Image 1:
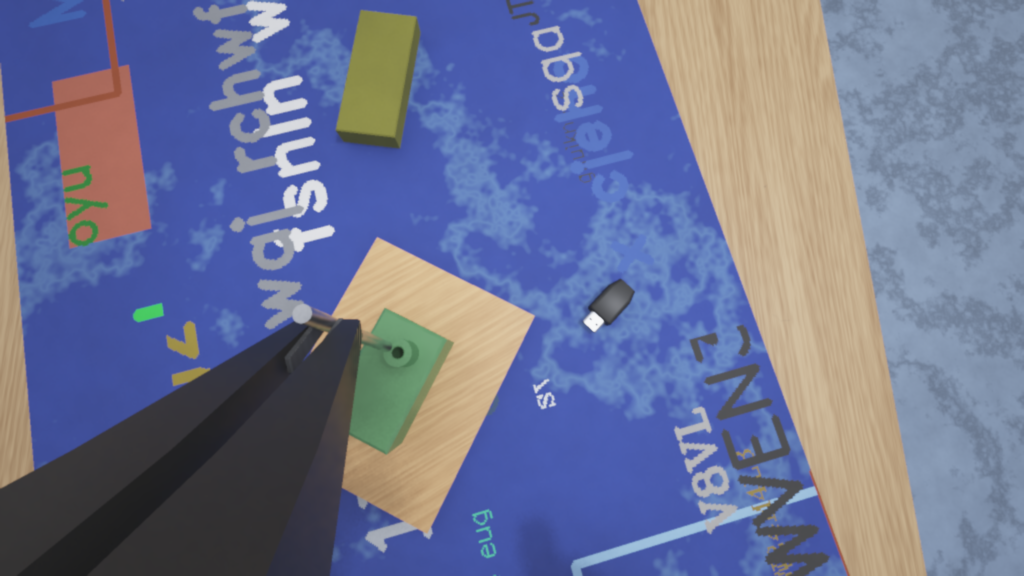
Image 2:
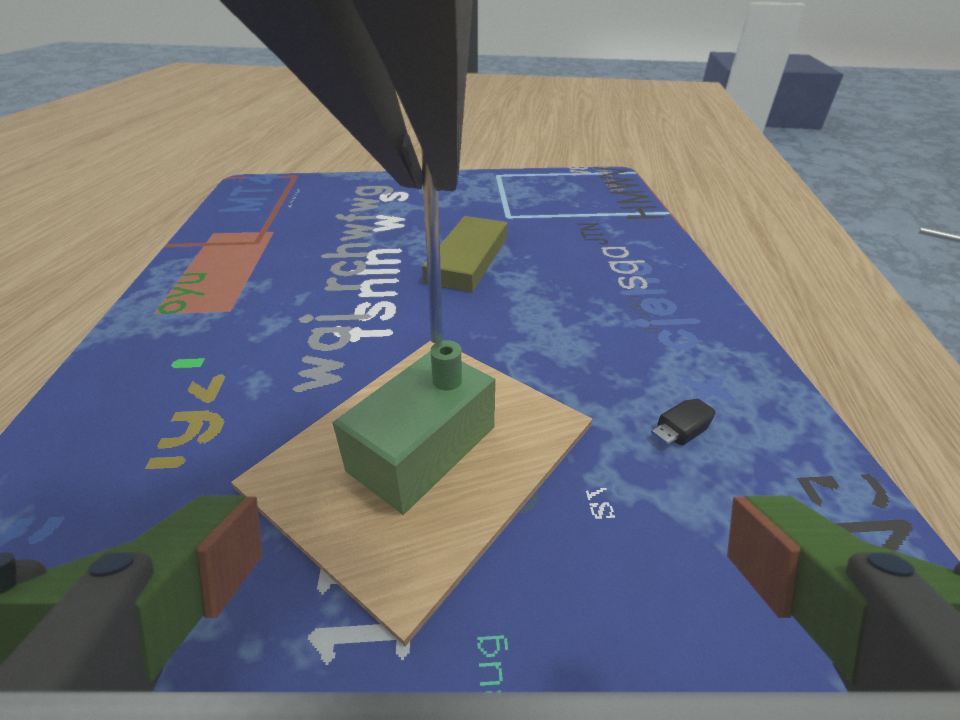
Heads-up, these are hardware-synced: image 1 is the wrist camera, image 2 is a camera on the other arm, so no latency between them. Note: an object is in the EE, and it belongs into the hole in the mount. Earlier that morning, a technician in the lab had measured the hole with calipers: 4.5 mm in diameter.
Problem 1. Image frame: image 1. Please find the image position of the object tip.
[386, 346]

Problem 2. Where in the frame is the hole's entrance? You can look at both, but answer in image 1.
[397, 352]

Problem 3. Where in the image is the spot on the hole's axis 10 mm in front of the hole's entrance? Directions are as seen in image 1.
[390, 351]

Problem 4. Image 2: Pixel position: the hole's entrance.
[445, 349]

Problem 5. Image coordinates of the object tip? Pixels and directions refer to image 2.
[436, 340]

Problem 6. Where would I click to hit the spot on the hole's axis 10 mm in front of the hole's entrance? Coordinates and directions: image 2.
[444, 325]

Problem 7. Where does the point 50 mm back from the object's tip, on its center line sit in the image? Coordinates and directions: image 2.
[430, 191]

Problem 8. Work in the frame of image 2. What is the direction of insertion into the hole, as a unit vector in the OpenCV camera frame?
[0.00, 0.77, 0.64]

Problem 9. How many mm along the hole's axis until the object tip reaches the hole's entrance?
2 mm

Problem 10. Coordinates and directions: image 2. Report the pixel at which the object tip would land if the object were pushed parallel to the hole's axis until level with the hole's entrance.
[437, 344]

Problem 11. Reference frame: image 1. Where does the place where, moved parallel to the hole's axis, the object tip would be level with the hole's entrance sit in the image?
[387, 346]

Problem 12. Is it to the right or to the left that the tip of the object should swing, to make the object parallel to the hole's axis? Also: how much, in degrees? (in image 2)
Right, 1.1°

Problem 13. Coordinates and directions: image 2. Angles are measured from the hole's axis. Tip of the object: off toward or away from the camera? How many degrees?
Toward, 3.3°

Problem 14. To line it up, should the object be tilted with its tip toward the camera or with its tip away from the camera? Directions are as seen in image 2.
Tilt it 3.3° with its tip away from the camera.

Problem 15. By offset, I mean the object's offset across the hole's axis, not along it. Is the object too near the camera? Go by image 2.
No

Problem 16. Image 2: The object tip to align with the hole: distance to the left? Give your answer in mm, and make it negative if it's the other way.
-3

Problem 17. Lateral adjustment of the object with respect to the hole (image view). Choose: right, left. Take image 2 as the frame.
Right

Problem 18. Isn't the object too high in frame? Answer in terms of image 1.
Yes

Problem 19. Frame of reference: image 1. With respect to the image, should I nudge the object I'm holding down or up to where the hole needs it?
down

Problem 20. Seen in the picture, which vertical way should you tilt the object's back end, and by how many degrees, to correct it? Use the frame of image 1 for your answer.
Down, 3.5°

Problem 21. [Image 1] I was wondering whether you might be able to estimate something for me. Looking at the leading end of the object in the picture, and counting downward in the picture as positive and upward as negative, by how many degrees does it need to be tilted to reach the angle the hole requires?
-3.5°
